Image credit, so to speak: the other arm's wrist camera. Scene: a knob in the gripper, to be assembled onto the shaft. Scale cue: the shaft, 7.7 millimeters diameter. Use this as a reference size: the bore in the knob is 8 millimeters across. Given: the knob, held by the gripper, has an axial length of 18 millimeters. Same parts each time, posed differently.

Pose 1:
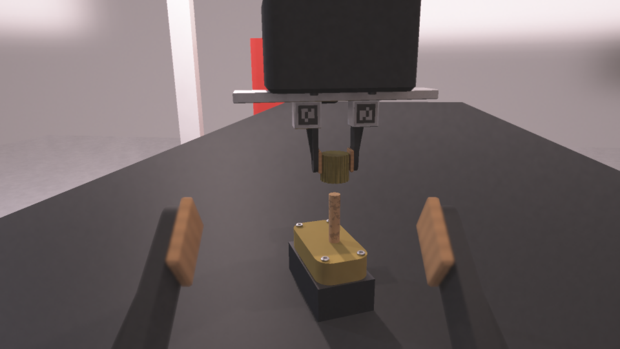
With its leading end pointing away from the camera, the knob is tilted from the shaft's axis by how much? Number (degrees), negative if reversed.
0.0

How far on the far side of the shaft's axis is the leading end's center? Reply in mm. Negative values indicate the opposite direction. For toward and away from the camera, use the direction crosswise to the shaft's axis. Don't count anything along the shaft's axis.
0.0

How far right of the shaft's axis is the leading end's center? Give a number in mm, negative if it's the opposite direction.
0.0
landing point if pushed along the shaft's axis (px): (334, 194)

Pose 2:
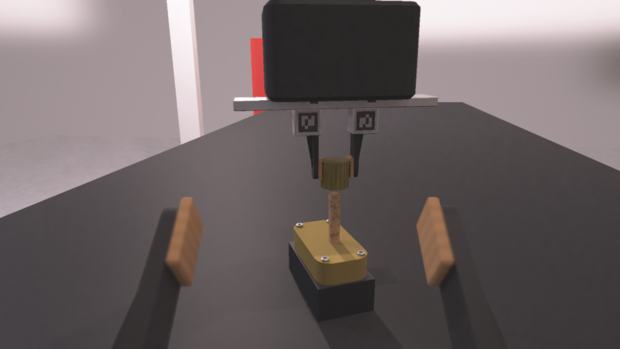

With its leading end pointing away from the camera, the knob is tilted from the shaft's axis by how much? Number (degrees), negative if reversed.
0.0

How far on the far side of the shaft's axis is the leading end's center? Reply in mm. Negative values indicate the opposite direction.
0.0

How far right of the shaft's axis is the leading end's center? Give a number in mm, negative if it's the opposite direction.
0.0
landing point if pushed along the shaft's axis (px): (334, 194)
